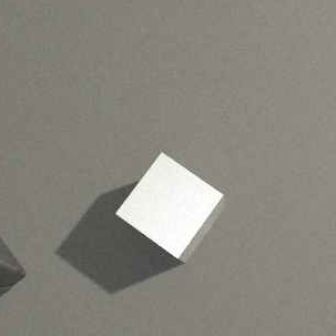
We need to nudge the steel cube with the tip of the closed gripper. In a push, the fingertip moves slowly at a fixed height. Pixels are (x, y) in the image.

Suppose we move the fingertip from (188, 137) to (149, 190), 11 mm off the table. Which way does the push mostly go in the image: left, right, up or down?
down

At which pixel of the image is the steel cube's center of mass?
(174, 210)

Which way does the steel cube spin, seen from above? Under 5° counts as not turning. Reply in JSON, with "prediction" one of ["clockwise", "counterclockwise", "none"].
{"prediction": "counterclockwise"}
